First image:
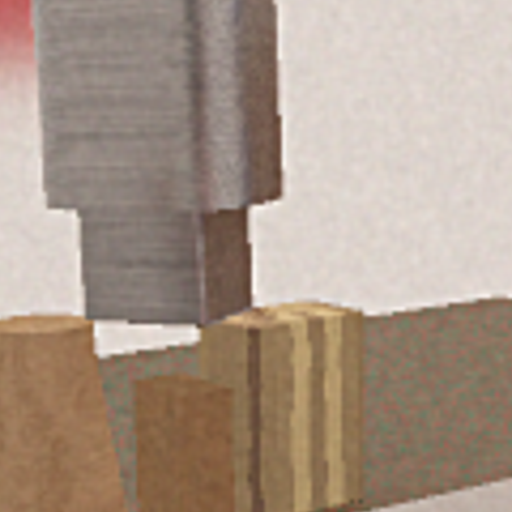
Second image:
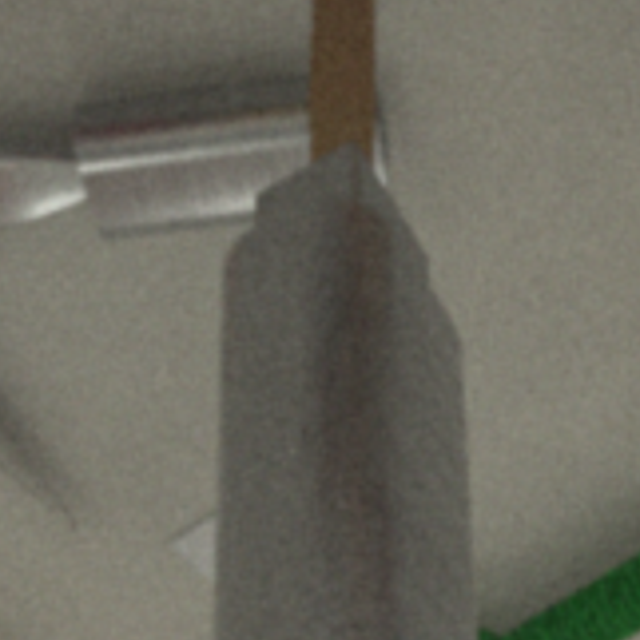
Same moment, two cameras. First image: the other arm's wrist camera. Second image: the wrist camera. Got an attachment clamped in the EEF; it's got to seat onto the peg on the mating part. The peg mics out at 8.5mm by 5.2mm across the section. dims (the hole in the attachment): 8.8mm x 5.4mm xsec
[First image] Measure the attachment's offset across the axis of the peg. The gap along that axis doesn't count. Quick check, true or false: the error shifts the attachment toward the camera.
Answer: False

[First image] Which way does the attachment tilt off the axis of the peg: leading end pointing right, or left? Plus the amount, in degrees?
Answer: 1 degree right

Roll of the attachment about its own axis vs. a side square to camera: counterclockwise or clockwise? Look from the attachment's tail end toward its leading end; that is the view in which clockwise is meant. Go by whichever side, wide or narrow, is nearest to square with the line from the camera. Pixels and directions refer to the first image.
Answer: Clockwise

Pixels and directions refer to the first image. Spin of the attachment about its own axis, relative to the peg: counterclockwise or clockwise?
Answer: Counterclockwise

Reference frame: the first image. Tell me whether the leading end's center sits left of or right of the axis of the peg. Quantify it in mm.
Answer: 1.0 mm left

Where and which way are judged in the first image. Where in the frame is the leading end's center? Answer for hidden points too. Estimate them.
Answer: [168, 315]

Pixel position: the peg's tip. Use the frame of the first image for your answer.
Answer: [181, 384]

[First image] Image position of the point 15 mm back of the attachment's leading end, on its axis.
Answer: [160, 147]

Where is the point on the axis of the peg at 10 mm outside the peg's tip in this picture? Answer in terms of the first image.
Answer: [178, 273]

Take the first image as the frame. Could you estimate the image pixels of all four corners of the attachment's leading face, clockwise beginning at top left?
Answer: [81, 321], [136, 302], [256, 309], [204, 328]

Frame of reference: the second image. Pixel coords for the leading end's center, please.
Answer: [344, 228]

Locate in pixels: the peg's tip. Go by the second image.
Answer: [342, 157]

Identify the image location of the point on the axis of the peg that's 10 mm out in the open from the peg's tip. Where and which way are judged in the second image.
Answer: [340, 244]

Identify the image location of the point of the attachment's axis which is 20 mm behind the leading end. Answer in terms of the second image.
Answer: [346, 414]

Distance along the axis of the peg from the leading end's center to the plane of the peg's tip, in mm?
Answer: 6.1 mm

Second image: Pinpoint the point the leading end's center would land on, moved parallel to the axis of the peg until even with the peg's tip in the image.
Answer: [345, 175]

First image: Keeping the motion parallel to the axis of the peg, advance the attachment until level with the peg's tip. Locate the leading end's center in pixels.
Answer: [170, 381]

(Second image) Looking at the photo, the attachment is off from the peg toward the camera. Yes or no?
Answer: No

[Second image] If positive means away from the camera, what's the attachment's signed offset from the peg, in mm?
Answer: +1.6 mm
